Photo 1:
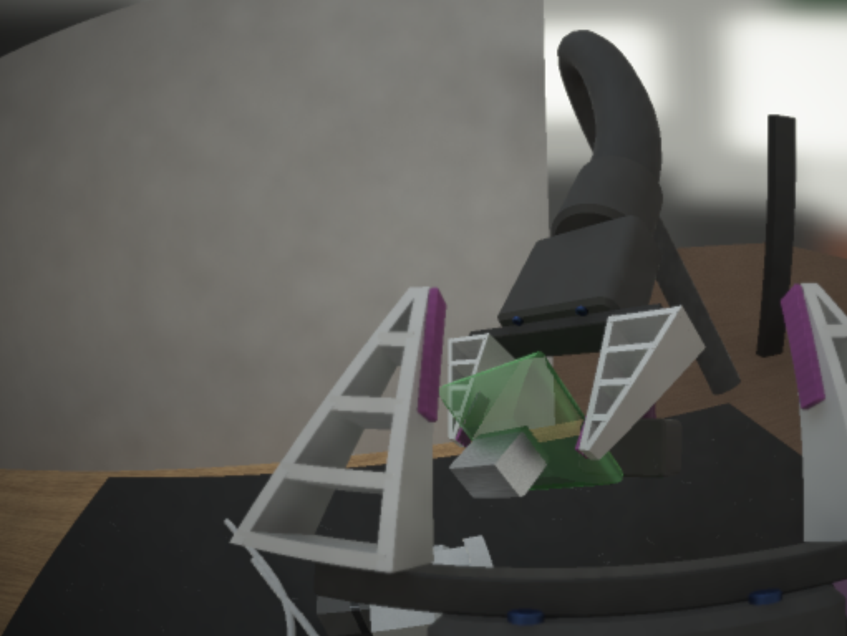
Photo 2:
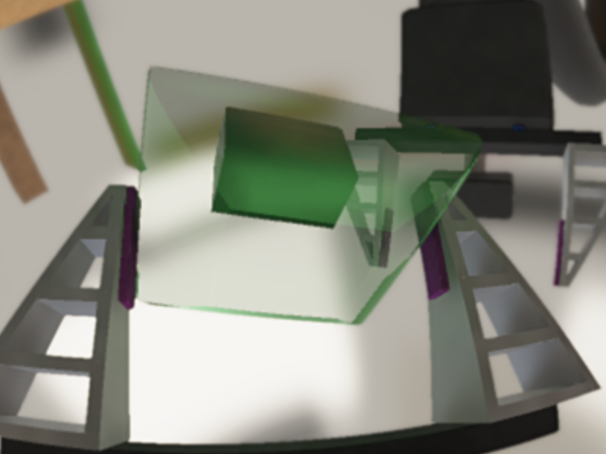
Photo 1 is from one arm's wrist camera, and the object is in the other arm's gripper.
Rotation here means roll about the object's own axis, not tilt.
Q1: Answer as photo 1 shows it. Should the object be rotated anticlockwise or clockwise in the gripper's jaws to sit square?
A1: Clockwise

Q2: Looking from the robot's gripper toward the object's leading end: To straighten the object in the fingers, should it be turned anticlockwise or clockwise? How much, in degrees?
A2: 11° anticlockwise

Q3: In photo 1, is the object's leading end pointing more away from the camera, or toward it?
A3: Toward
